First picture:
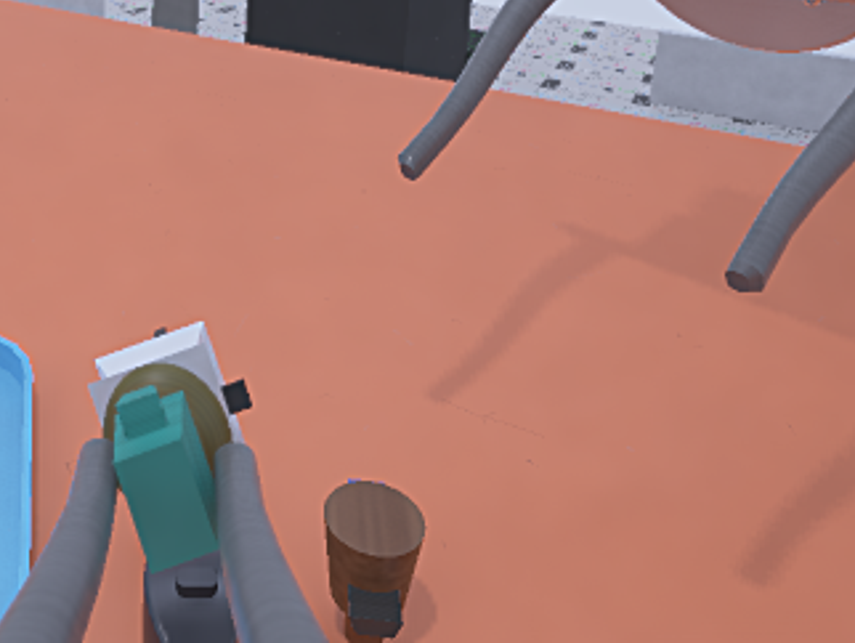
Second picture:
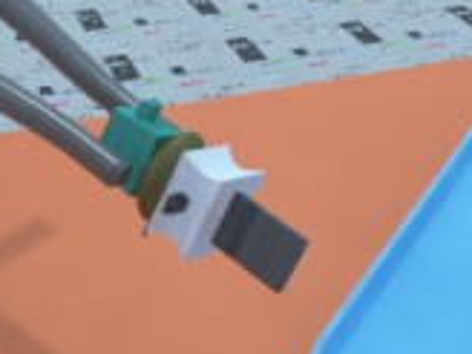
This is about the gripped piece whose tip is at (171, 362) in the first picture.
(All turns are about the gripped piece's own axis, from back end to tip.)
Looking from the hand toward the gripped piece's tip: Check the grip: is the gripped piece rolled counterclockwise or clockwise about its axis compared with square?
Counterclockwise
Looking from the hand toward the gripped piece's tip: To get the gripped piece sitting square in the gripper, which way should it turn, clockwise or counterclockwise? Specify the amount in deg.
Clockwise, 21.4°
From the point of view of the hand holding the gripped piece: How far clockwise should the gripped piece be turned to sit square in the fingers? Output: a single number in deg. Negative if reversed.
21.4
